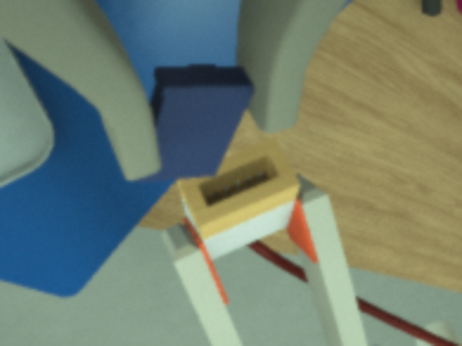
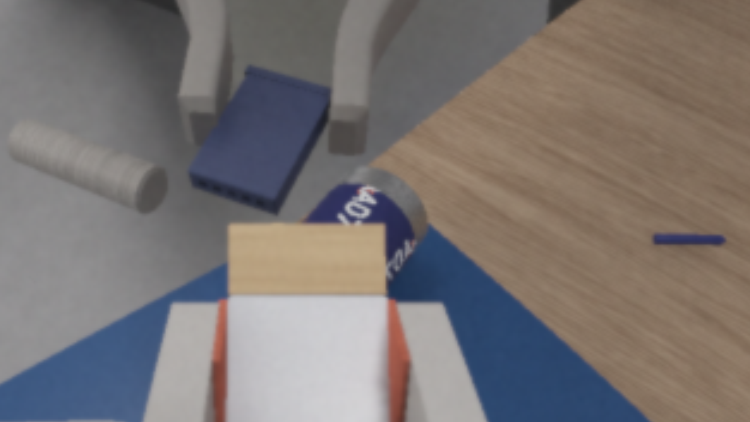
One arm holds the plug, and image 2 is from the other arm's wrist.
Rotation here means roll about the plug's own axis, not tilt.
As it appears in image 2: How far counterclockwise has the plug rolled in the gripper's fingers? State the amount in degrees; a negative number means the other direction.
+3.5
